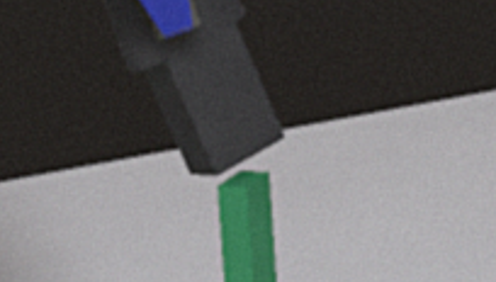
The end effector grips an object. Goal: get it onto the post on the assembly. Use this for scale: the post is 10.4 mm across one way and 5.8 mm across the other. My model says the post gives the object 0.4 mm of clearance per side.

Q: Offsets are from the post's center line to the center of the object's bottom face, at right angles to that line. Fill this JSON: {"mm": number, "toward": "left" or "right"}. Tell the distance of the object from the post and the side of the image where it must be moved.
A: {"mm": 1, "toward": "right"}
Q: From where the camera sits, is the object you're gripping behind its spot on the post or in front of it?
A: Behind
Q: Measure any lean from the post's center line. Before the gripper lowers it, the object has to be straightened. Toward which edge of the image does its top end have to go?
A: Right
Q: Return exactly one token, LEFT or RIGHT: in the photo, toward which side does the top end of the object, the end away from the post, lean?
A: LEFT
